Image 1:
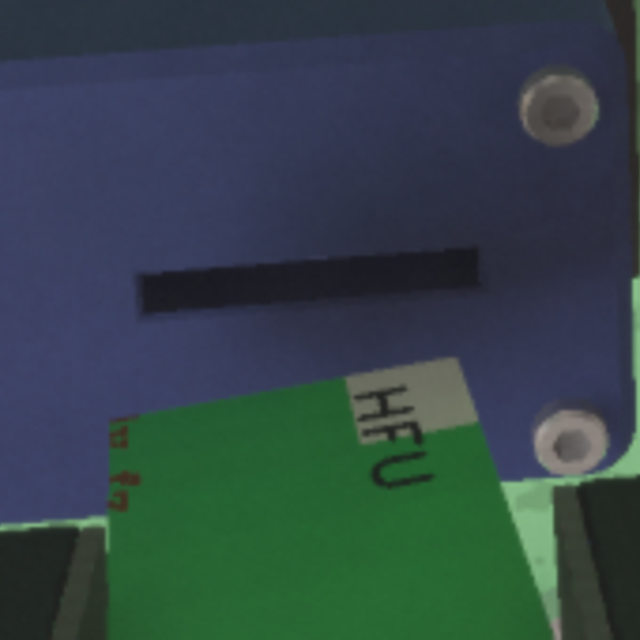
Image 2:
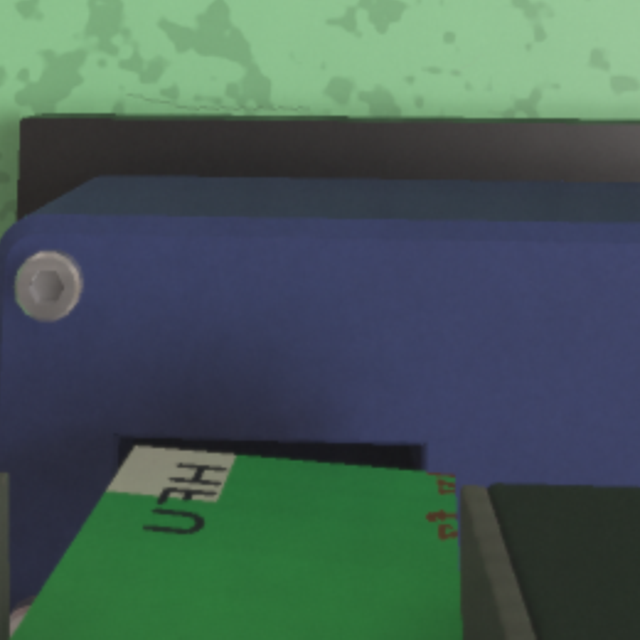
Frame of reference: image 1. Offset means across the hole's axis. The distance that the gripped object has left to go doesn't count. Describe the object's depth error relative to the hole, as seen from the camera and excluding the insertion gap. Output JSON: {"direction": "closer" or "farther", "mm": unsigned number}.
{"direction": "farther", "mm": 2.7}
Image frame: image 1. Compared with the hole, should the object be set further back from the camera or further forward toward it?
Further forward
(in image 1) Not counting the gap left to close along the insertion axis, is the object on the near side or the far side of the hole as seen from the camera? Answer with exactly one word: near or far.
far
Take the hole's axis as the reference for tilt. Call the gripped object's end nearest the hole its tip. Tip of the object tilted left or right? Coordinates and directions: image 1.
Left
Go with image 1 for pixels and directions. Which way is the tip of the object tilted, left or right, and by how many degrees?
Left, 8 degrees
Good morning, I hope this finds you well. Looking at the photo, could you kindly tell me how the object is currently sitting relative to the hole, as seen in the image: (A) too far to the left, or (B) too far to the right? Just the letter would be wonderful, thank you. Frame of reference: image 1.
A
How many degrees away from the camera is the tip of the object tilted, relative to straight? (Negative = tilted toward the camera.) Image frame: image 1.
5°
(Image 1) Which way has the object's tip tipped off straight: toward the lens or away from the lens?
Away from the lens, by 5°.
